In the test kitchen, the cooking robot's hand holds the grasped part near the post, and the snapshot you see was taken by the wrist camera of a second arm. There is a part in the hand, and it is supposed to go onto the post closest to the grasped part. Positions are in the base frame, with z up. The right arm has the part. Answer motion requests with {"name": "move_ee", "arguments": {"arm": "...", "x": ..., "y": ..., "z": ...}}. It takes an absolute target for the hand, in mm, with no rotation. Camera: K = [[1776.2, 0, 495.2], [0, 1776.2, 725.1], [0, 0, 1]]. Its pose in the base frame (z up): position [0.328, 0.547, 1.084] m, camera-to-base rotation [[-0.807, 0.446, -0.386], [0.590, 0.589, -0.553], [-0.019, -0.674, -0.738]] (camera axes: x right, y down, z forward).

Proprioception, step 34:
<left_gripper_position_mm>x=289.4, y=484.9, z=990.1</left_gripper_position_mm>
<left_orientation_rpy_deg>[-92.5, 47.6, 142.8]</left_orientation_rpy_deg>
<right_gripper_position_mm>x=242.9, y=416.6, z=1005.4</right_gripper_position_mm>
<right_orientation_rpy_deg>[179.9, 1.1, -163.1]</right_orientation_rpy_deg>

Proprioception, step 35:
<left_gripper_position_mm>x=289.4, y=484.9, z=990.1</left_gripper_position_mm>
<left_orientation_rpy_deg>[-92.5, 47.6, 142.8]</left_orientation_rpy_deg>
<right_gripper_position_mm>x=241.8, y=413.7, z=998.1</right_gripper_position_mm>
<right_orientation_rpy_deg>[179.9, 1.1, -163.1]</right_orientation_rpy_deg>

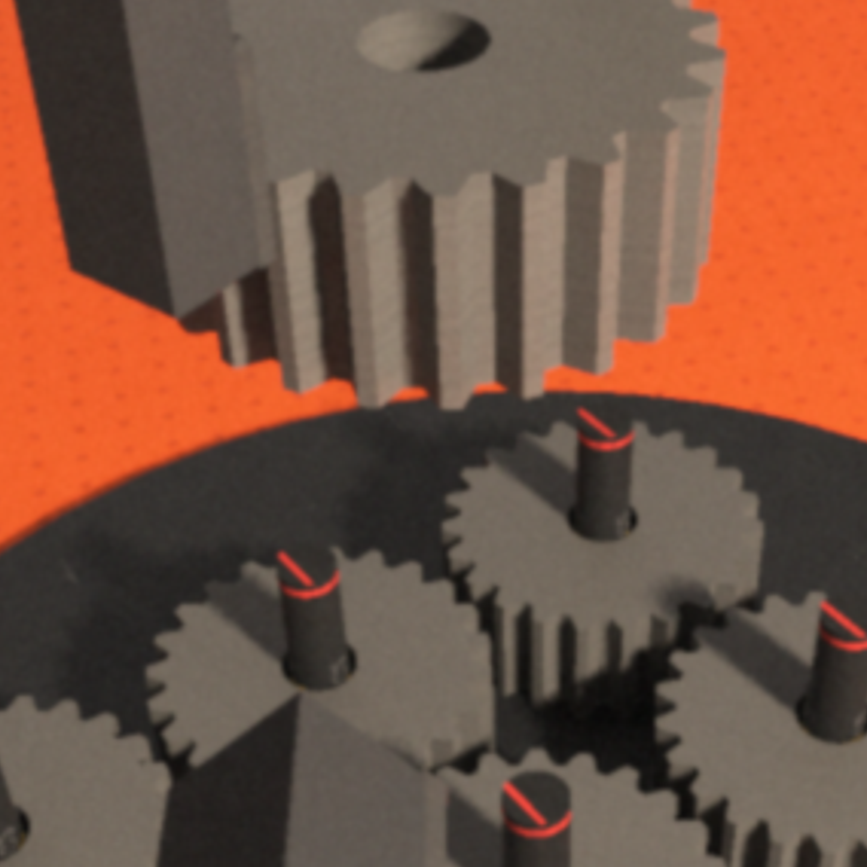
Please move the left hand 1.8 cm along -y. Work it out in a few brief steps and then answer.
Now at x=289.4, y=484.9, z=990.1
Move by x=0.0, y=-18.0, z=0.0
x: 289.4 + 0.0 = 289.4
y: 484.9 - 18.0 = 466.9
z: 990.1 + 0.0 = 990.1
Final answer: {"name": "move_ee", "arguments": {"arm": "left", "x": 289.4, "y": 466.9, "z": 990.1}}
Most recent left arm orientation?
[-92.5, 47.6, 142.8]
